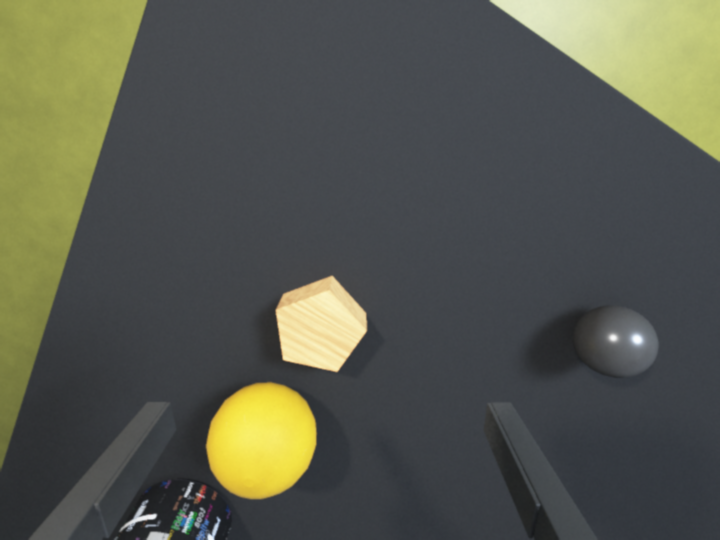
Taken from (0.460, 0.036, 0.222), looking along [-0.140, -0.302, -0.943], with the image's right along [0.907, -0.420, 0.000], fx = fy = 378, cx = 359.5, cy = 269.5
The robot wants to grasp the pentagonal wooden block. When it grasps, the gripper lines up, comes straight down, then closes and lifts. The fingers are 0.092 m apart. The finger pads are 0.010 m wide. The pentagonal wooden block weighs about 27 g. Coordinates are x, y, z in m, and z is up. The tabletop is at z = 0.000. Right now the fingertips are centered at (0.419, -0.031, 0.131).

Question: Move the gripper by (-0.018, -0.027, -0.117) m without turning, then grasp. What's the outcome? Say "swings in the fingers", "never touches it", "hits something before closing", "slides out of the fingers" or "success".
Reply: success

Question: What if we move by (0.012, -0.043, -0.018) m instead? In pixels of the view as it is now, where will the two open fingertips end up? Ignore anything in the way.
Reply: (290, 457) and (539, 457)

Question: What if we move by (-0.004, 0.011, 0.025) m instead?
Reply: (79, 463) and (488, 464)
